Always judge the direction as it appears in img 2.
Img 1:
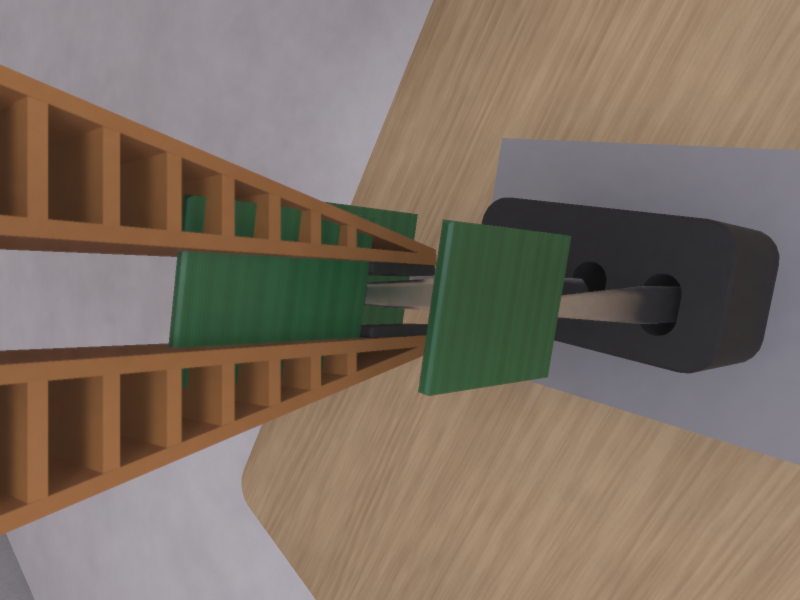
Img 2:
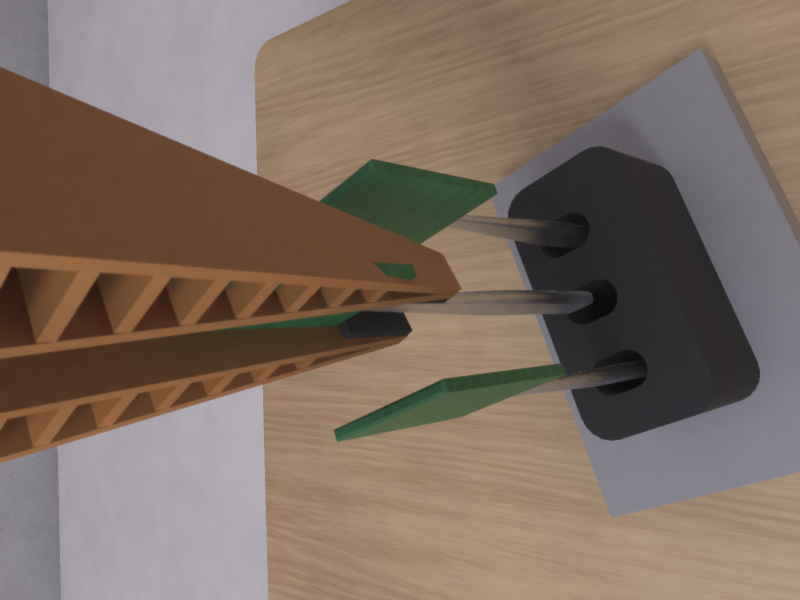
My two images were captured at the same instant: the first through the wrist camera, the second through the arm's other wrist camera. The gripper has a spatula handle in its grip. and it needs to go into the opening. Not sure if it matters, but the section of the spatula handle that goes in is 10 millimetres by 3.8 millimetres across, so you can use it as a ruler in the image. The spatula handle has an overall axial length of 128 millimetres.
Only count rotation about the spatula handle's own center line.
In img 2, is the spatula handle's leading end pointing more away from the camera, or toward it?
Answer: away
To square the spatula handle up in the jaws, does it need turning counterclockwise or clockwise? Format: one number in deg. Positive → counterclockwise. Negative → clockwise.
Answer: 11
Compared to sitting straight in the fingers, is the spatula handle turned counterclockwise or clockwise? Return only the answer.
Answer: clockwise
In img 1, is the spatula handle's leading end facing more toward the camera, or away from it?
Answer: away
